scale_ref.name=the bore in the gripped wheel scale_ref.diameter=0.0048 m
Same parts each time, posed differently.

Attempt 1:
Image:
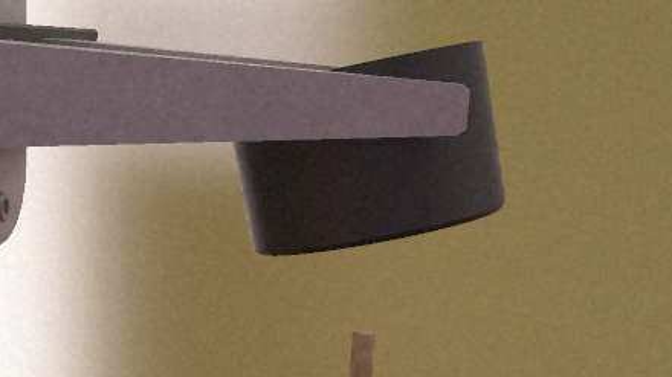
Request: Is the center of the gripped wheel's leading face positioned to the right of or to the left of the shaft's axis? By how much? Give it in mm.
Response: right, 0.7 mm
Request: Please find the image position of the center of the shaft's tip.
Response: x=364, y=331
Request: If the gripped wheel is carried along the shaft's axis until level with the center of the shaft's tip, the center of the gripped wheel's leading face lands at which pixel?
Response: x=369, y=333
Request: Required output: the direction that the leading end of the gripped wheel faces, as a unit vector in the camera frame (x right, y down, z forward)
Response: [0.20, 0.96, 0.21]

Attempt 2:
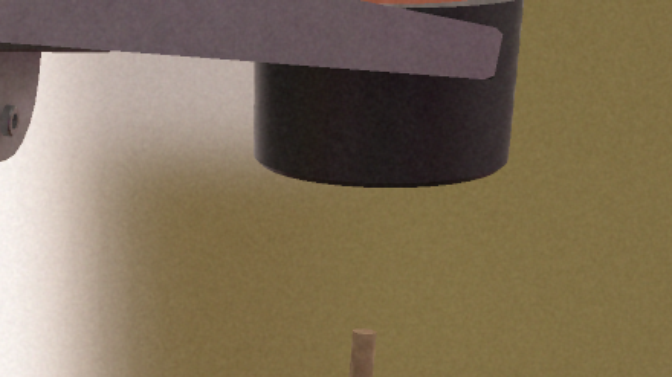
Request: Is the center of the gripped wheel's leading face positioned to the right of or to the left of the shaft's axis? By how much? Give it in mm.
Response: 0.0 mm
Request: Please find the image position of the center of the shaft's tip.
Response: x=364, y=331
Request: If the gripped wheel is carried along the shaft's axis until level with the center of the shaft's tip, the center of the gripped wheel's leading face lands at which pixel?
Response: x=365, y=327
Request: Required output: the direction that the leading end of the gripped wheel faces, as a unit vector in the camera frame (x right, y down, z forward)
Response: [0.01, 0.91, 0.41]

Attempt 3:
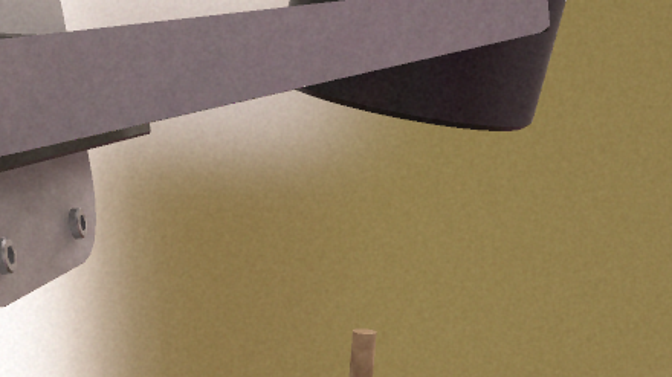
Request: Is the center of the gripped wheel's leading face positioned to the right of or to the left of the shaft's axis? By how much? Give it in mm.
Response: right, 2.4 mm
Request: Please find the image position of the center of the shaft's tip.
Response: x=364, y=331
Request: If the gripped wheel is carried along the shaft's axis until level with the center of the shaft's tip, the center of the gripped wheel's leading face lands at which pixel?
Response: x=381, y=332
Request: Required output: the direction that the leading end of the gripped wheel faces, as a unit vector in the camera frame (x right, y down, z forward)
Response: [-0.16, 0.90, 0.40]

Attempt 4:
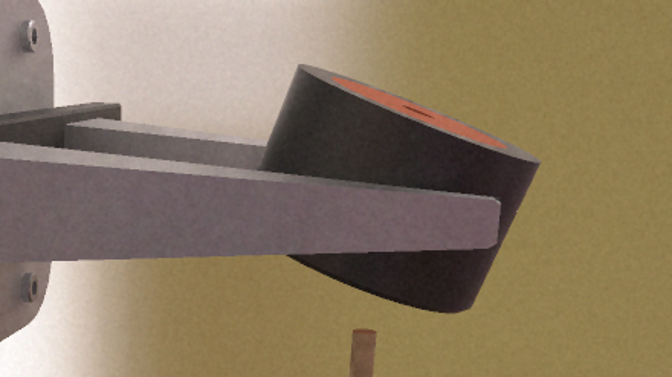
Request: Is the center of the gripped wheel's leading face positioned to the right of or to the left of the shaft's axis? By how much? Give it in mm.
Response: left, 2.2 mm
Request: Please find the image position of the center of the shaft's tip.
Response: x=364, y=331
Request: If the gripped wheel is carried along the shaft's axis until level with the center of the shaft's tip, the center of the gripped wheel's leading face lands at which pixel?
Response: x=348, y=331
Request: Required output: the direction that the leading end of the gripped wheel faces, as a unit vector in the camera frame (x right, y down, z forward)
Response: [-0.34, 0.87, 0.35]

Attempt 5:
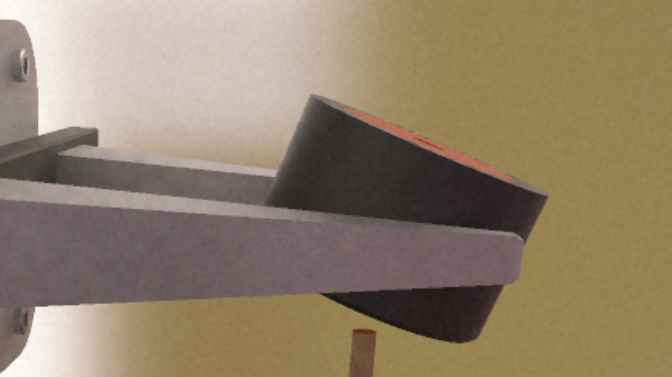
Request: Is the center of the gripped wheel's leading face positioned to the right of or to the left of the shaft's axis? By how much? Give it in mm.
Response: left, 0.9 mm
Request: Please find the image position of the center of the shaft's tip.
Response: x=364, y=331
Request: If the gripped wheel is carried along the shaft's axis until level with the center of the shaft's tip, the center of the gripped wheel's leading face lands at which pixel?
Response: x=357, y=332
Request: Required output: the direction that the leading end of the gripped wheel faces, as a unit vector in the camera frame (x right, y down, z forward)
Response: [-0.37, 0.87, 0.31]

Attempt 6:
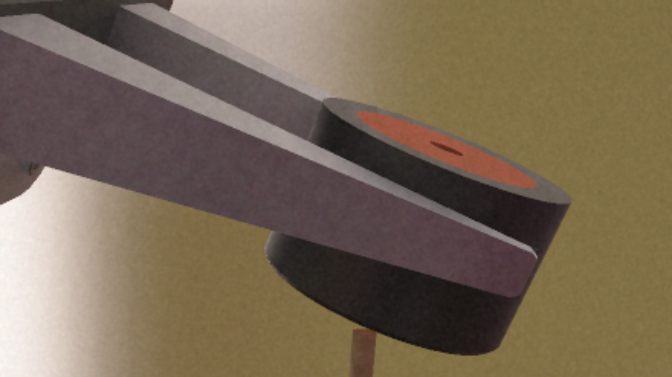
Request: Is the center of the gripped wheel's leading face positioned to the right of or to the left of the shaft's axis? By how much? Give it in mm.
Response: right, 1.7 mm
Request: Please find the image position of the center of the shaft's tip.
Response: x=364, y=331
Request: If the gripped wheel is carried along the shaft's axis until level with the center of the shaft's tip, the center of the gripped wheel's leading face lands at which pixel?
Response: x=376, y=338
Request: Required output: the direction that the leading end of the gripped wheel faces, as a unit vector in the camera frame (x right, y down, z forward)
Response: [-0.33, 0.86, 0.39]

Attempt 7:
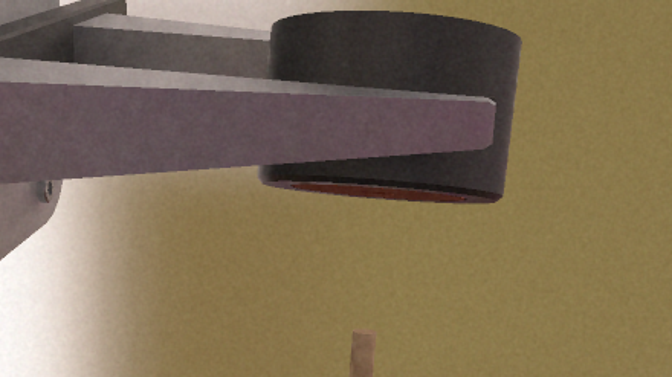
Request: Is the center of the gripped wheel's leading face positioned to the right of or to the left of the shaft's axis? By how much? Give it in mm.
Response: right, 0.3 mm
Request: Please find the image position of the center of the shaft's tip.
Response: x=364, y=331
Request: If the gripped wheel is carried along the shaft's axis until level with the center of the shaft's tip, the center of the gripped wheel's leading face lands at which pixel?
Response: x=367, y=322
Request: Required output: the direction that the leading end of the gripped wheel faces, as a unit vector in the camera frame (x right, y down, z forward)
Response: [-0.09, 0.99, 0.14]

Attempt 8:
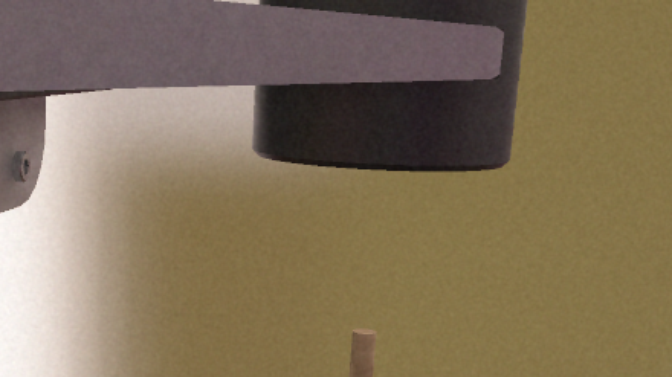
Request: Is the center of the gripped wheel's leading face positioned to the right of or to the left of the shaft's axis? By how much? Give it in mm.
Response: 0.0 mm
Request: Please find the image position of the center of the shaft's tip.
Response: x=364, y=331
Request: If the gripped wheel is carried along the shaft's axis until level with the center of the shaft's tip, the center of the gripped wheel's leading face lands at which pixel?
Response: x=364, y=331
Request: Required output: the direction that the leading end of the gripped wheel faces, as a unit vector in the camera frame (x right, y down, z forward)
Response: [-0.03, 0.96, 0.29]
